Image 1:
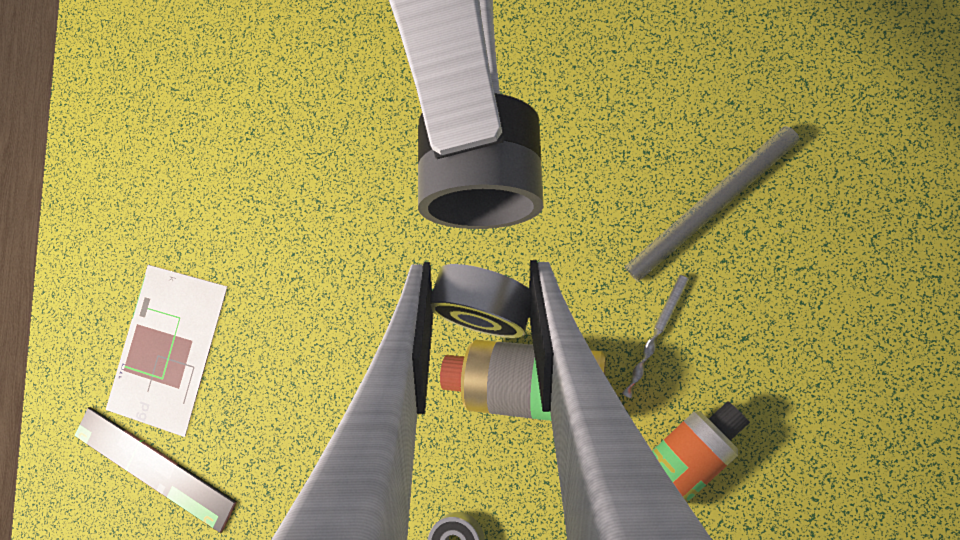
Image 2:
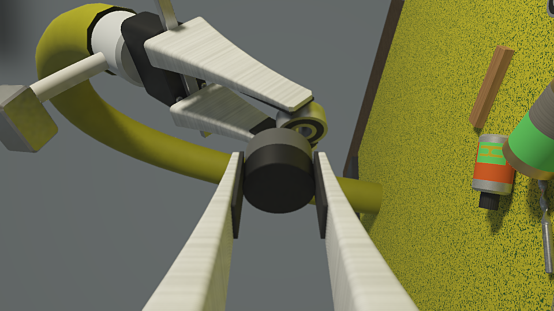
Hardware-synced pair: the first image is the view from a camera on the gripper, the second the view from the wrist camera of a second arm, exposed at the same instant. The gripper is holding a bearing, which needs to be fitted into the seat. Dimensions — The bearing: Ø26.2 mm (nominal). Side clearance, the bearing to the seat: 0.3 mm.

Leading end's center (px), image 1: (486, 284)
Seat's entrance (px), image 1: (480, 208)
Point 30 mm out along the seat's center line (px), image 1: (483, 325)
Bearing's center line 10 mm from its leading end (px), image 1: (476, 319)
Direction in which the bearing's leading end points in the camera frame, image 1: [0.28, -0.92, 0.29]
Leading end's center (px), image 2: (302, 132)
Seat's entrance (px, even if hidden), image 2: (278, 154)
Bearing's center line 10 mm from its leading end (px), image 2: (300, 117)
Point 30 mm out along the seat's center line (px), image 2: (278, 118)
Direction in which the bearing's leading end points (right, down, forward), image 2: [0.08, 0.84, -0.53]
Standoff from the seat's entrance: 0.0167 m
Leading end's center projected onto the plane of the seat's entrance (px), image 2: (304, 153)
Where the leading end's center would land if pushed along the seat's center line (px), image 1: (485, 224)

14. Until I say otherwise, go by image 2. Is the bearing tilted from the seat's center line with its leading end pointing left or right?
Right

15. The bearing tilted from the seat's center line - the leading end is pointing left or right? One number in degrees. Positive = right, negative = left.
4

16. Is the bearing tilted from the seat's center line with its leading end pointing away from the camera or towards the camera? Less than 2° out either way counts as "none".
Away
